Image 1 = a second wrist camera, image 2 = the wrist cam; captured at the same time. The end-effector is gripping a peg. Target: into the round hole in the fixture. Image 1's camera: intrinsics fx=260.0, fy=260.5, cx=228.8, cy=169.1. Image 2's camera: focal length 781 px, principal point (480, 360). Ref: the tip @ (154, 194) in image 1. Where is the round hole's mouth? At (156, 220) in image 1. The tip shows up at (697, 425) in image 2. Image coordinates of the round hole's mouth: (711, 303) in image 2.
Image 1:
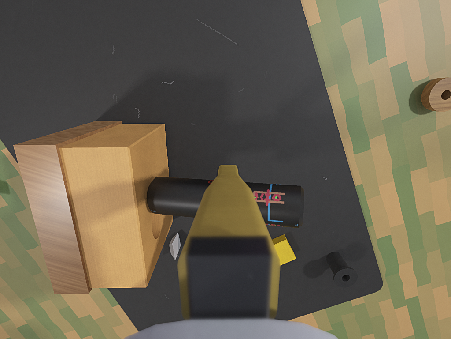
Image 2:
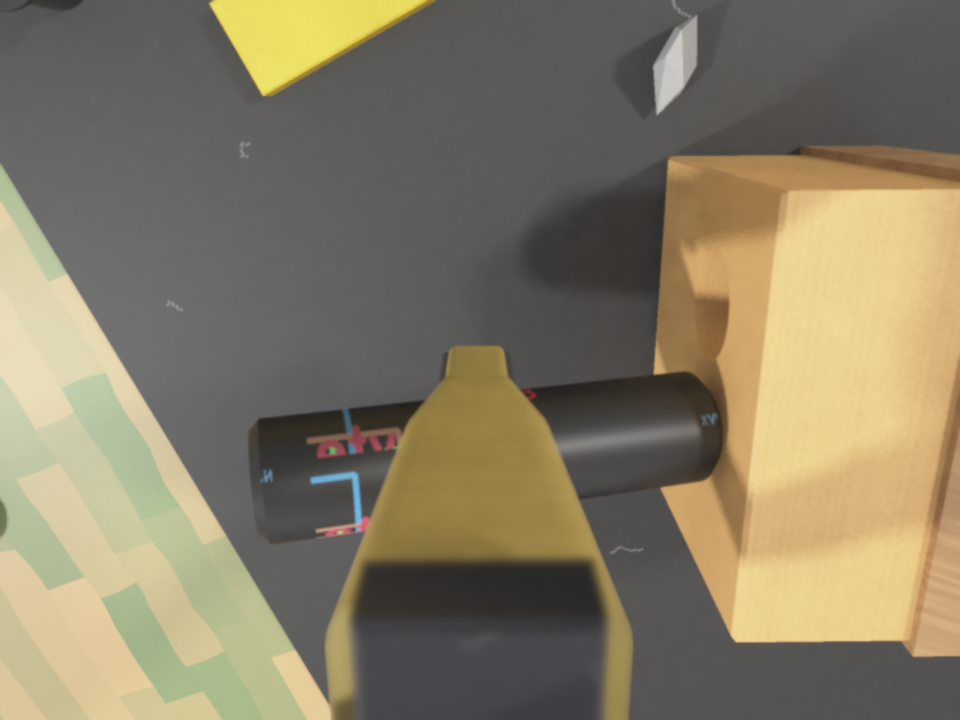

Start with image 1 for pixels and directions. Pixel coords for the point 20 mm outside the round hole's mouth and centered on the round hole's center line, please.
(183, 220)
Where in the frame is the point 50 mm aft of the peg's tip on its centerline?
(226, 200)
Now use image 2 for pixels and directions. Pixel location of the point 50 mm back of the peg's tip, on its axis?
(484, 452)
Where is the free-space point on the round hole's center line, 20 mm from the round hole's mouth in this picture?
(623, 304)
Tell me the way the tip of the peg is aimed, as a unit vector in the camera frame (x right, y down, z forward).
[0.97, -0.10, 0.23]
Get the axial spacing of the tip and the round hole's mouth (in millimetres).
3.6 mm
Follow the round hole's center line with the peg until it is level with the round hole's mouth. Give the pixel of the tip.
(713, 425)
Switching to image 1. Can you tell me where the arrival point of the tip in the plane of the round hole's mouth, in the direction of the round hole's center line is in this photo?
(149, 194)
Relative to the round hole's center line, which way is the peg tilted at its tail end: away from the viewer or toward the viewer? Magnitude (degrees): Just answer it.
Toward, 12.7 degrees
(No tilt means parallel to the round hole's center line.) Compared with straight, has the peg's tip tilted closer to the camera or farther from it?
Farther from the camera.
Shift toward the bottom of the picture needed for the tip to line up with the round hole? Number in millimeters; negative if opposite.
+18.5
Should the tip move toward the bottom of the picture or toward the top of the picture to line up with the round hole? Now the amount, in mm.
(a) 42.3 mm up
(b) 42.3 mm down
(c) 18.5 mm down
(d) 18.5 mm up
c
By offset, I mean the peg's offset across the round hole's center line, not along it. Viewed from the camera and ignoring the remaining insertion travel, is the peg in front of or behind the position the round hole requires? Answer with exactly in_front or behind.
in_front
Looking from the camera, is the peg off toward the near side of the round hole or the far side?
Near side
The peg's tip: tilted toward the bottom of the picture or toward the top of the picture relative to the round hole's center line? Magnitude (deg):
Up, 5.4 degrees
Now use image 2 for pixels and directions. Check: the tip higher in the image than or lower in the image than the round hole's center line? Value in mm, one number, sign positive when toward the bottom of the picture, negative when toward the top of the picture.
+27.6
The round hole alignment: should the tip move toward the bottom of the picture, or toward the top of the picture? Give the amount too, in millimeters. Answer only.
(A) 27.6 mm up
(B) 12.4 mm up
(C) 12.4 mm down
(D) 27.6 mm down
A
